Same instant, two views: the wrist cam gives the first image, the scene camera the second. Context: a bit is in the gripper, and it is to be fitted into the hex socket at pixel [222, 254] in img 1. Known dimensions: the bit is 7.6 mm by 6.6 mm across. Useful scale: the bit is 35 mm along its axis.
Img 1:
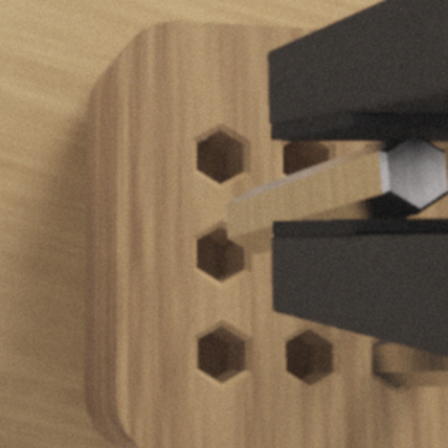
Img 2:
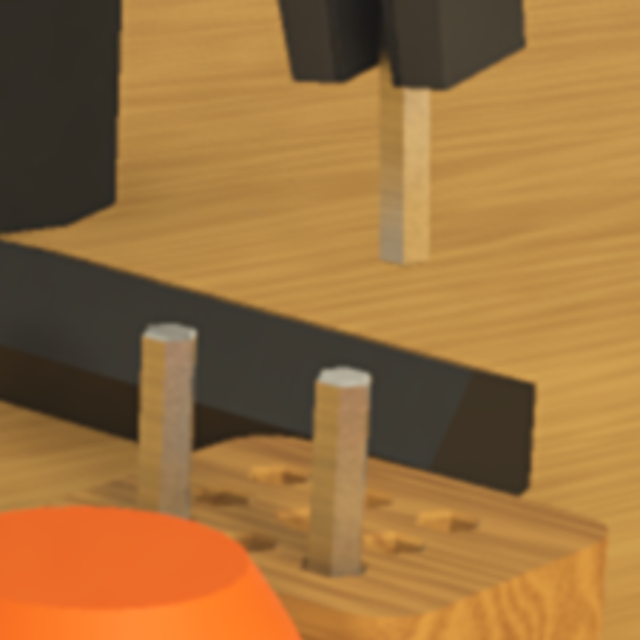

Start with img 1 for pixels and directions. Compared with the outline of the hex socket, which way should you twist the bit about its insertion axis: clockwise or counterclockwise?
Twist it clockwise.

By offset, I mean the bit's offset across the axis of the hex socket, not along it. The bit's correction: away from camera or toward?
Away from the camera.

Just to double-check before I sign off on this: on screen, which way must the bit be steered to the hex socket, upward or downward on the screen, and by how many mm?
Downward, 2.6 mm

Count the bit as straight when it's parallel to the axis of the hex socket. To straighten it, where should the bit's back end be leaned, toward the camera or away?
It should be leaned toward the camera.

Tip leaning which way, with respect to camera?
Toward the camera.
